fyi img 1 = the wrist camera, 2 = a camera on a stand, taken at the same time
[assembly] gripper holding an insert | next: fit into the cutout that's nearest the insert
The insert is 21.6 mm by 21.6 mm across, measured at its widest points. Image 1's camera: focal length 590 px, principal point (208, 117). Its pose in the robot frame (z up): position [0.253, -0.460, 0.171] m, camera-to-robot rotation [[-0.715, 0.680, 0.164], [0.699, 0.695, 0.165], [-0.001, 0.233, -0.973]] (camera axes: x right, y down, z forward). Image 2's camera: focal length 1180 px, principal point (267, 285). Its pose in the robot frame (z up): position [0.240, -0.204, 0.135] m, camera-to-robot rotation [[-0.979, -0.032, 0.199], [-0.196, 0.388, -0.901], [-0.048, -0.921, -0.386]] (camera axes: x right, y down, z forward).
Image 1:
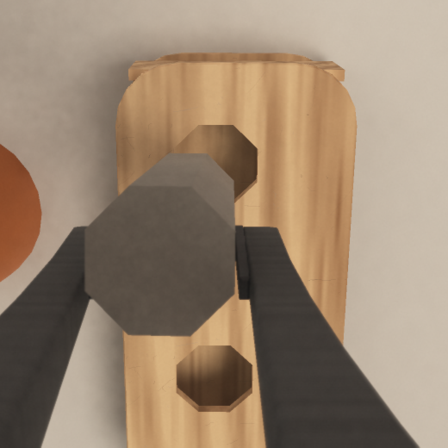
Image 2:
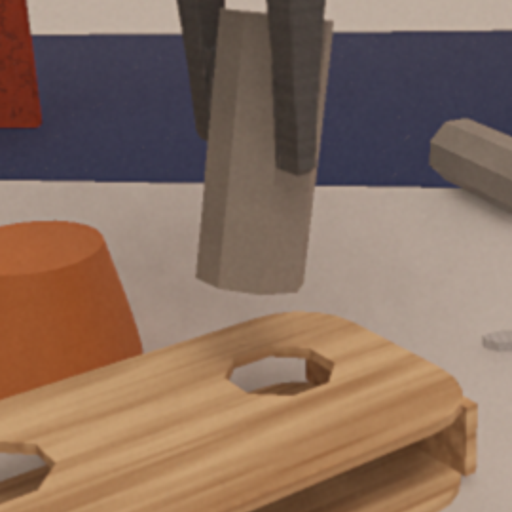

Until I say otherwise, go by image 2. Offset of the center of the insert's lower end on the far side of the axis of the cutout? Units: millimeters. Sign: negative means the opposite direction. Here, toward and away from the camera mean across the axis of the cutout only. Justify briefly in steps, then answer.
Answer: Image 2: tip at (250, 280), cutout at (280, 370)
Image 1: tip at (187, 199), cutout at (215, 165)
Let g be the gap along the axis, d the offset away from image 2's camera, and s the offset to the right in image 2
s ≈ -5.3 mm
In image 2 it looks 19.0 mm out along the axis: 0.89 g + 0.45 d + 0.01 s = 19.0
In image 1 it looks -6.8 mm across the axis (right is positive): -0.82 d + 0.57 s = -6.8
Solving: g = 19.1 mm, d = 4.6 mm
Answer: +4.6

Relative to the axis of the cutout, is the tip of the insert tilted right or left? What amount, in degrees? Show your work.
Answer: Tip at (250, 280)
30 mm back along its center line: (264, 138)
If it were straight, that would be at (242, 141)
The difference has a component of 23.0 px right
At about 4.95 px/mm, that's 23.0 / 4.95 = 4.6 mm
Its tail end leans asin(4.6 / 30) = 9° that way, so its tip points left
Answer: Left, 9°

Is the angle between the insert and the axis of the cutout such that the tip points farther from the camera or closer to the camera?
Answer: Closer
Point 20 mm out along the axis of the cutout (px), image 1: (216, 192)
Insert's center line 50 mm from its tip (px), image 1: (163, 253)
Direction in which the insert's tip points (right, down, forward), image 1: [0.04, -0.02, 1.00]
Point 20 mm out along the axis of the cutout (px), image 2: (275, 283)
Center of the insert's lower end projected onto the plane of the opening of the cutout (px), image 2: (254, 362)
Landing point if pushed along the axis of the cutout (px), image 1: (190, 172)
